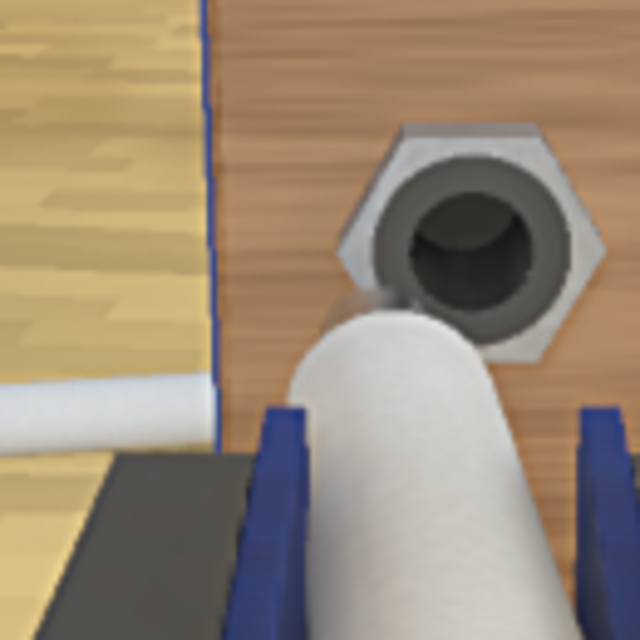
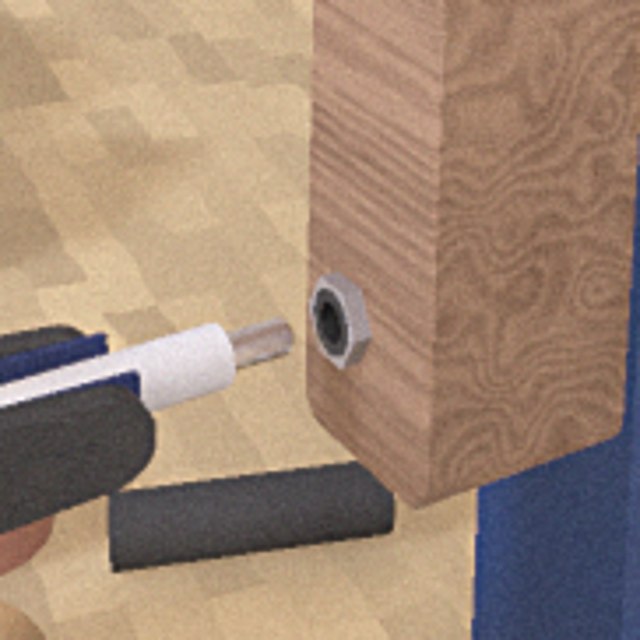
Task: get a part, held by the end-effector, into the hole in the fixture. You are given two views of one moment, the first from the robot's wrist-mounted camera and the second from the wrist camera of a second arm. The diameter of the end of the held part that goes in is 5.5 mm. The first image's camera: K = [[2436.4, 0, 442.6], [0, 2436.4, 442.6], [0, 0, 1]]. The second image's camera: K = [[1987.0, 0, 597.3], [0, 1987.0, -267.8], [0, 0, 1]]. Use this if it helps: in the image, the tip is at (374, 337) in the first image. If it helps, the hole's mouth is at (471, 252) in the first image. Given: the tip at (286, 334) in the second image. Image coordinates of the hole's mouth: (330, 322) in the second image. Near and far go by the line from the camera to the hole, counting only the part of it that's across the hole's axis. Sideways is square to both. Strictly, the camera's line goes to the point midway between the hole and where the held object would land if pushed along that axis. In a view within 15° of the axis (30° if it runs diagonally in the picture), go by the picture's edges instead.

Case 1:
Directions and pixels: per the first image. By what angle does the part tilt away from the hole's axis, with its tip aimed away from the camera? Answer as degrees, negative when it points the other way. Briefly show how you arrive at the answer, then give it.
Tip at (374, 337)
30 mm back along its center line: (429, 582)
If it were straight, that would be at (385, 596)
The difference has a component of 8.3 px toward the camera
At about 25.12 px/mm, that's 8.3 / 25.12 = 0.3 mm
Its tail end leans asin(0.3 / 30) = 1° that way, so its tip points away from the camera
Final answer: 1
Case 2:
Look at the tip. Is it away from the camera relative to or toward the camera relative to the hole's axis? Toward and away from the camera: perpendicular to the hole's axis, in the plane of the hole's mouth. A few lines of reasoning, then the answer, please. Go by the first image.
The first image: tip at (374, 337), hole at (471, 252)
The second image: tip at (286, 334), hole at (330, 322)
Let g be the gap along the axis, d the offset away from the first image's camera, and s the offset to the right in the first image
s ≈ -5.1 mm
In the first image it looks 3.1 mm out along the axis: 0.29 g + 0.96 d + 0.07 s = 3.1
In the second image it looks 6.5 mm out along the axis: 0.9 g + 0.19 d - 0.4 s = 6.5
Solving: g = 4.5 mm, d = 2.2 mm
Final answer: Away
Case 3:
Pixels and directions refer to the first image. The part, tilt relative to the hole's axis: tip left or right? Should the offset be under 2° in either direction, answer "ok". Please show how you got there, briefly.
Tip at (374, 337)
30 mm back along its center line: (429, 582)
If it were straight, that would be at (385, 596)
The difference has a component of 44.7 px right
At about 27.5 px/mm, that's 44.7 / 27.5 = 1.6 mm
Its tail end leans asin(1.6 / 30) = 3° that way, so its tip points left
Final answer: Left
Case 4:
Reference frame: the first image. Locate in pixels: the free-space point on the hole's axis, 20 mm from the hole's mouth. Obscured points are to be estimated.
(496, 388)
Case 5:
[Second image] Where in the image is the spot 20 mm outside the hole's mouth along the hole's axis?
(202, 360)
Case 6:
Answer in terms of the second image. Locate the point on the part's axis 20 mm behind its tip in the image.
(160, 374)
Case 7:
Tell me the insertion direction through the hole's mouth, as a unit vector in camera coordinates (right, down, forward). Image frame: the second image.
[0.80, -0.08, 0.60]
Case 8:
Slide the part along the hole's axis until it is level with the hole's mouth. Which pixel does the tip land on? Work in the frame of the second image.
(313, 326)
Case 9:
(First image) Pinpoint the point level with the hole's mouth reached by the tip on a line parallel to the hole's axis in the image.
(373, 308)
